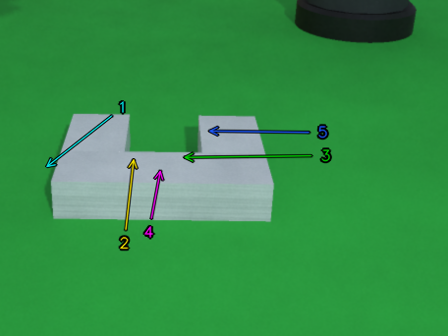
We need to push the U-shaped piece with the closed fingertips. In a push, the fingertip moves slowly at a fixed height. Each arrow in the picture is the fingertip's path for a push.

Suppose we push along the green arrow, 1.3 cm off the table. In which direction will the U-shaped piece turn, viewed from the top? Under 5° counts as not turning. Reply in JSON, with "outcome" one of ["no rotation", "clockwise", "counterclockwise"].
{"outcome": "no rotation"}
